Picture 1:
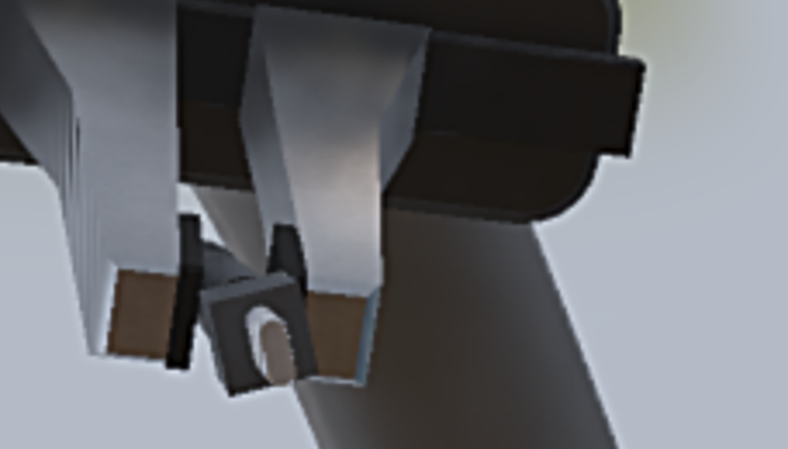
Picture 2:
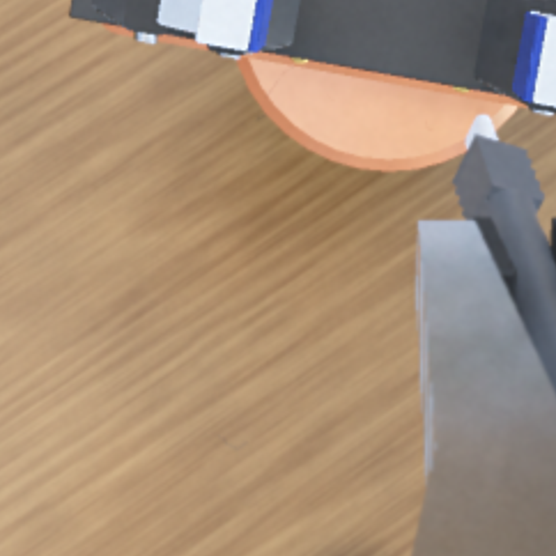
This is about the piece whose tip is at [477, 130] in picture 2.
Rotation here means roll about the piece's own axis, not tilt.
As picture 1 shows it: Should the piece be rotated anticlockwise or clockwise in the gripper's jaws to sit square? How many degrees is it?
20° clockwise

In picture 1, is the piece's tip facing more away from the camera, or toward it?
Toward

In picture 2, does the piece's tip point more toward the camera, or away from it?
Away

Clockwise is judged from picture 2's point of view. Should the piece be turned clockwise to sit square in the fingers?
No
